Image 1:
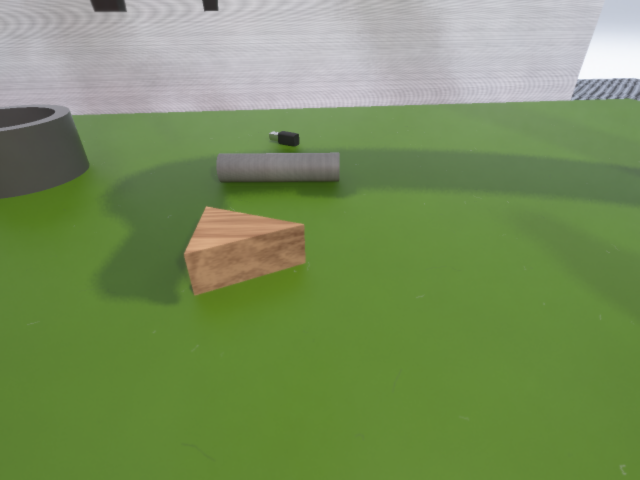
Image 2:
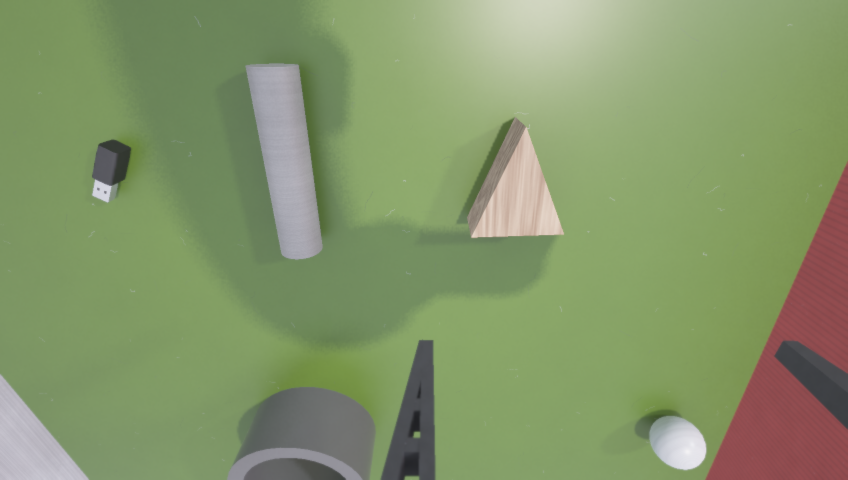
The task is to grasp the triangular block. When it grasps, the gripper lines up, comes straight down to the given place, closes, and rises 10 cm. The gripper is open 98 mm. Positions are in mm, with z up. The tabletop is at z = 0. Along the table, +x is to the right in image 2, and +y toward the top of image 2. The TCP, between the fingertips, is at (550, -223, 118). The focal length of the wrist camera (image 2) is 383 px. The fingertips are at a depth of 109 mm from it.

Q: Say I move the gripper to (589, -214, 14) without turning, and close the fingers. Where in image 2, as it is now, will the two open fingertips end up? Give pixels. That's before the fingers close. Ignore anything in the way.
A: (506, 190) and (699, 189)

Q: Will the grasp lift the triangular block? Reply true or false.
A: false
